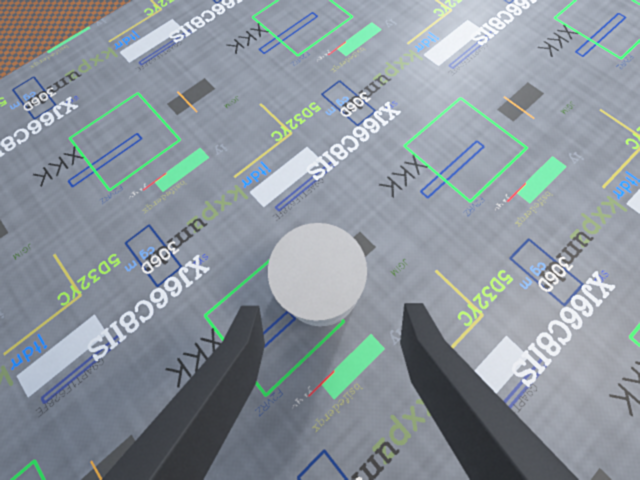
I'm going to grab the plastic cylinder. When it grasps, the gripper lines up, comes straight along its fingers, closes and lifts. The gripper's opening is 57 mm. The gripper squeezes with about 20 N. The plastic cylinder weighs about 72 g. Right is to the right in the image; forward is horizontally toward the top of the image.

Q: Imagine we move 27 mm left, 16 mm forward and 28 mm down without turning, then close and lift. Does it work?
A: No

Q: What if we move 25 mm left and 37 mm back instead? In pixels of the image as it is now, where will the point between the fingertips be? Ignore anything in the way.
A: [266, 427]

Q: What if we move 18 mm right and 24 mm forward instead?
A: [372, 267]
